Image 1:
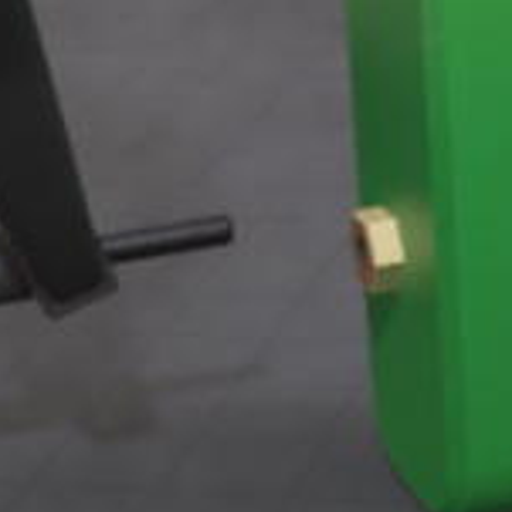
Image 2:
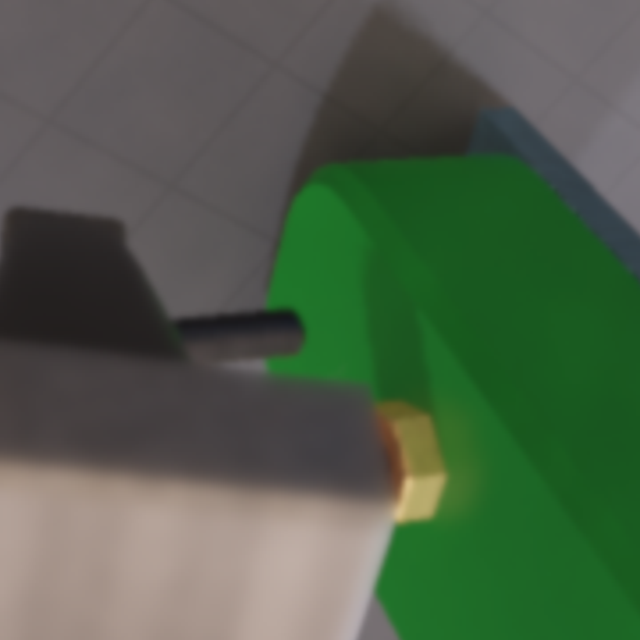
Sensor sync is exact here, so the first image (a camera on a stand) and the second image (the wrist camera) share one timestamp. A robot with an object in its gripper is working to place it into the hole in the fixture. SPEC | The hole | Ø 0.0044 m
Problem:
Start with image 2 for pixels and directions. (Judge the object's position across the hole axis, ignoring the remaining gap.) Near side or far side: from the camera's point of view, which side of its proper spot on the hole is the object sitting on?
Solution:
Near side

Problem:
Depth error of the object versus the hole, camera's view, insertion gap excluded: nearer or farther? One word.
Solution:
nearer

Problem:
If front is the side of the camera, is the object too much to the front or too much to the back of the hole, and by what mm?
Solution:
Too much to the front, 12.4 mm.

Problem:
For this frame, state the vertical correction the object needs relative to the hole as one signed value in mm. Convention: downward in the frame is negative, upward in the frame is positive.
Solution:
-11.8 mm

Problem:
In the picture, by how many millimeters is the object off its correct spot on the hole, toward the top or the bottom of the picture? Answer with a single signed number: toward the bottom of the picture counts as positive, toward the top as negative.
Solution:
-11.8 mm

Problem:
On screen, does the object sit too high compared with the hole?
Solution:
Yes
